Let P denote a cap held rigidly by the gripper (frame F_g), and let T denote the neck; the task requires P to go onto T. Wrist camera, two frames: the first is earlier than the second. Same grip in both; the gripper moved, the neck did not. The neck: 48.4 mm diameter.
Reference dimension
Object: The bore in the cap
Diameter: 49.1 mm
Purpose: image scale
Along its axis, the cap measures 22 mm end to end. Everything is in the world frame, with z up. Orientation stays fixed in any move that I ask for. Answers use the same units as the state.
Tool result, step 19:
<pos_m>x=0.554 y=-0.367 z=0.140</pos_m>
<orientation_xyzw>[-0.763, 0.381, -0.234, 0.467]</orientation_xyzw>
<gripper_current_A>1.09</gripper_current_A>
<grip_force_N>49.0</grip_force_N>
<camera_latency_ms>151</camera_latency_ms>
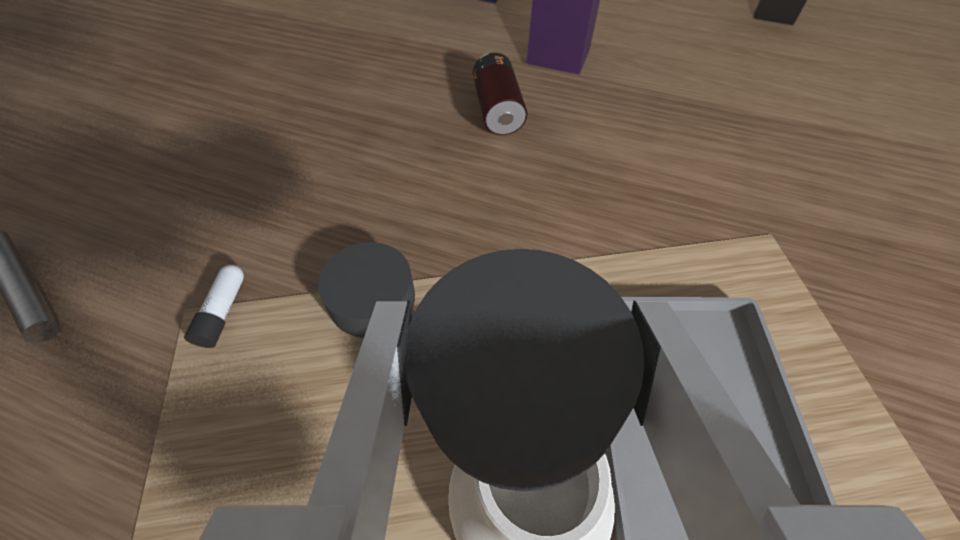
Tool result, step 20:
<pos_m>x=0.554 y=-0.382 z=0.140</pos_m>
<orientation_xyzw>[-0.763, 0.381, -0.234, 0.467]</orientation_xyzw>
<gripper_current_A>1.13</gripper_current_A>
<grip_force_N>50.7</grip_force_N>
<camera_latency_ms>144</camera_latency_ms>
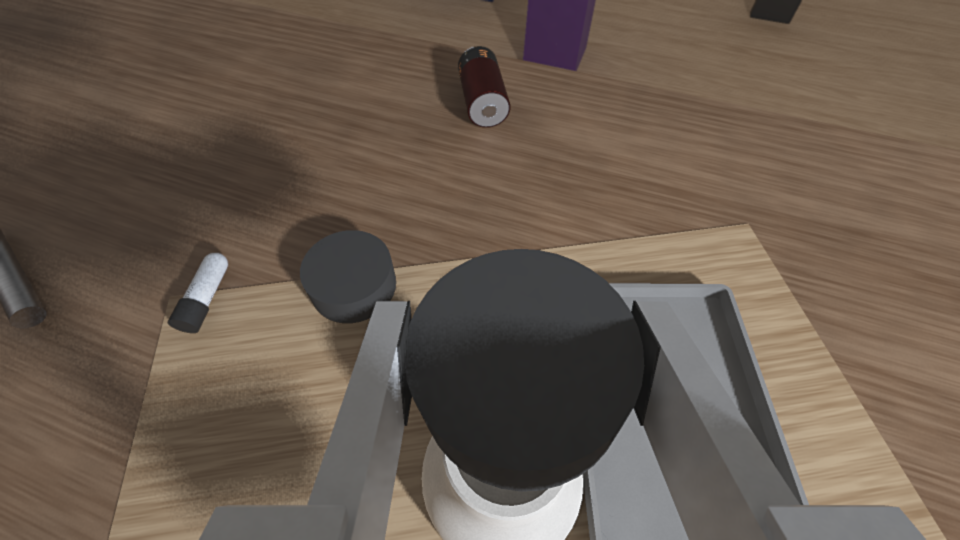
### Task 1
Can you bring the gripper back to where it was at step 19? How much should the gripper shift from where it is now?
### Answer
x=0.000 y=0.015 z=0.000

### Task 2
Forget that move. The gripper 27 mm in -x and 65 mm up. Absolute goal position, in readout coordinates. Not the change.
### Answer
x=0.527 y=-0.382 z=0.205

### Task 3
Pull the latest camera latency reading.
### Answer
144 ms
